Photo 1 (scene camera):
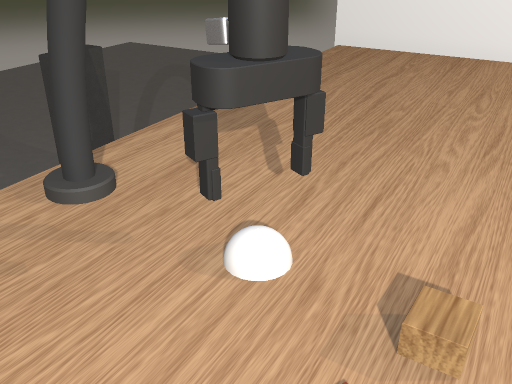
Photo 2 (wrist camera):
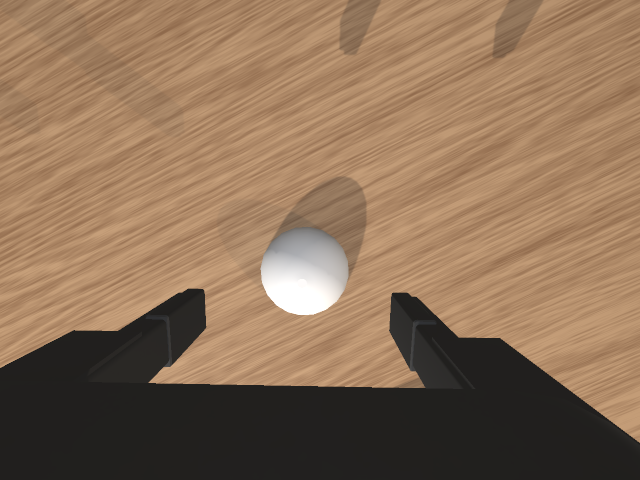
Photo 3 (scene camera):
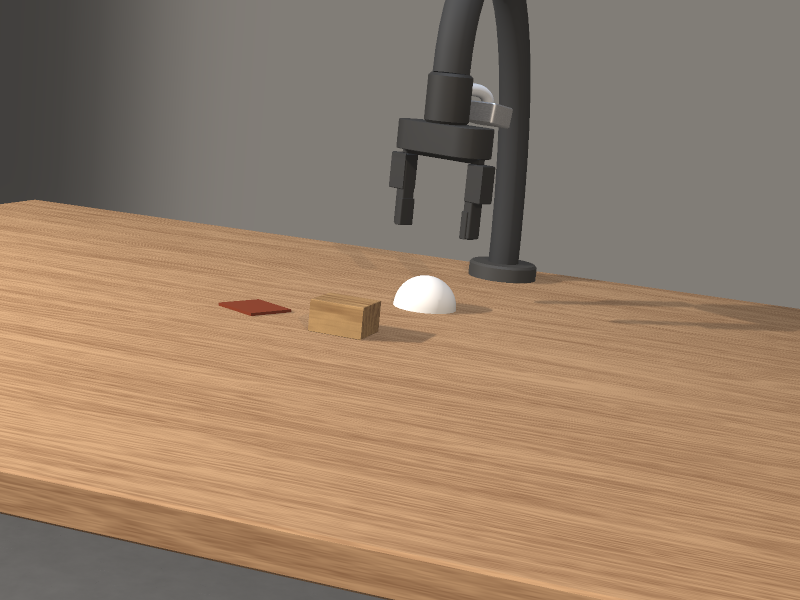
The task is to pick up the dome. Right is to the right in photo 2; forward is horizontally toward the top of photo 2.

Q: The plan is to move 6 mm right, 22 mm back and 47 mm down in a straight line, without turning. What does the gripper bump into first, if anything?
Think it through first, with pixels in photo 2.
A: Path of the gripper's tip: (297, 310) to (313, 312)
Height above the table: 87 mm to 40 mm
Nothing is in the way.
Answer: Nothing
